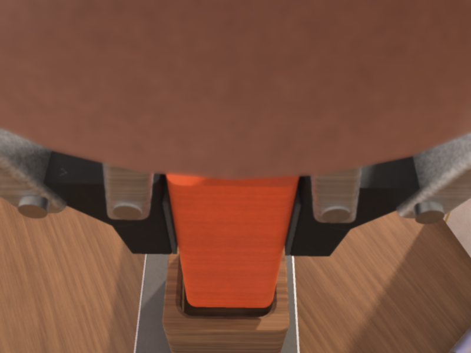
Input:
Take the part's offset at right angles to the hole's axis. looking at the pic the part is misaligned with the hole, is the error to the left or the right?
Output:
to the right
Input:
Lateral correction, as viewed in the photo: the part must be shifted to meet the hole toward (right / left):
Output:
Left
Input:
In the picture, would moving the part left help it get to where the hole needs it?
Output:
Yes
